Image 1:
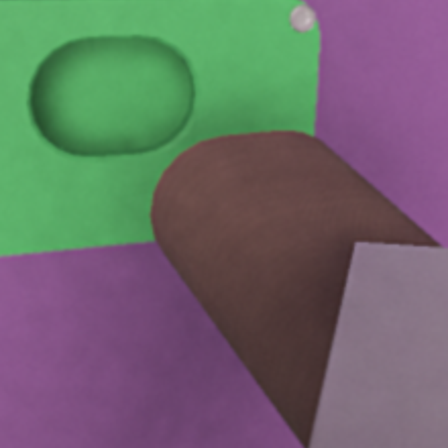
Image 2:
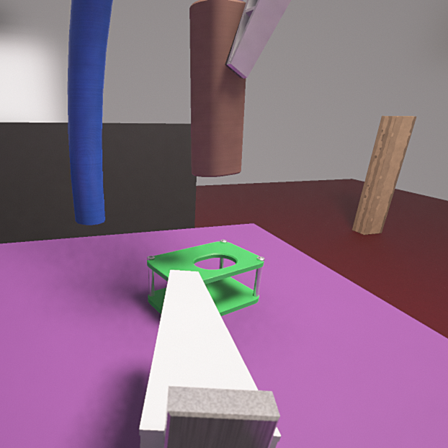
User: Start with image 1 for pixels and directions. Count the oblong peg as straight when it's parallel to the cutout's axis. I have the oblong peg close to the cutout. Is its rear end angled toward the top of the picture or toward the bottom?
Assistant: Bottom
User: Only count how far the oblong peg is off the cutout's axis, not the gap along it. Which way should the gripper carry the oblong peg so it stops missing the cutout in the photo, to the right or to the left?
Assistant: It should carry it to the left.
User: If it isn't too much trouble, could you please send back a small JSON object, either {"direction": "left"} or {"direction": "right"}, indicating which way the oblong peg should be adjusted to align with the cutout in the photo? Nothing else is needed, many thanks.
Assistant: {"direction": "left"}
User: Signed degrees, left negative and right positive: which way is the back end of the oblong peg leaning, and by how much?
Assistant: +2°
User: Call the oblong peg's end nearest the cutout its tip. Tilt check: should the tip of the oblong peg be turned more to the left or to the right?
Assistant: right
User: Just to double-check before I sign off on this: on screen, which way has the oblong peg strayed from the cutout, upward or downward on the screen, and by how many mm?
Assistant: Upward, 2.3 mm
